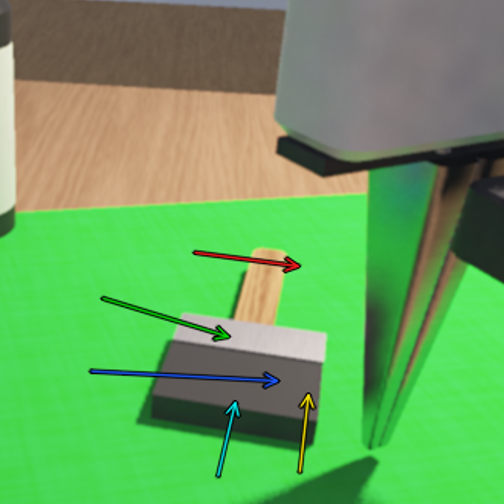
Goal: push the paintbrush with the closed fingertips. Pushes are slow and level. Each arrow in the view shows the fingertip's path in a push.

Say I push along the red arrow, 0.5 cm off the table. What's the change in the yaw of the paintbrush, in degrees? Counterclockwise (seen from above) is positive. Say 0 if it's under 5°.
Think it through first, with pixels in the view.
The push goes from (194, 252) to (297, 266).
In the view, it goes mostly right.
The center of mass is at (249, 346).
The push's line passes above the center of mass.
Pushing right, above the center of mass, turns it clockwise.
Answer: -12
